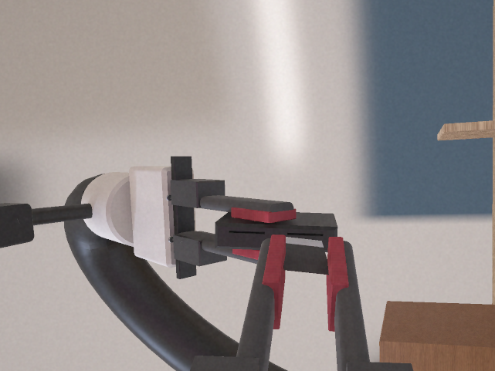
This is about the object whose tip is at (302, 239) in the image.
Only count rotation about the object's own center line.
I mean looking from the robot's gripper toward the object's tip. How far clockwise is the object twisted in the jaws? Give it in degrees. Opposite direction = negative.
6
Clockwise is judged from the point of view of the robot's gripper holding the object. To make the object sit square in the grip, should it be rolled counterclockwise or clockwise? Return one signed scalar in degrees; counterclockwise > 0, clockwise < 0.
6
